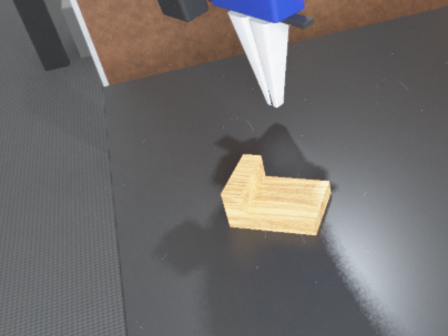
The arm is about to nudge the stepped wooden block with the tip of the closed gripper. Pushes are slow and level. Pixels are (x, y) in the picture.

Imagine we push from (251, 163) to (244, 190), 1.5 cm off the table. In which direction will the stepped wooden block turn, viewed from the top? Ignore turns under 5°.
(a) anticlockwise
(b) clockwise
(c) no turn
a
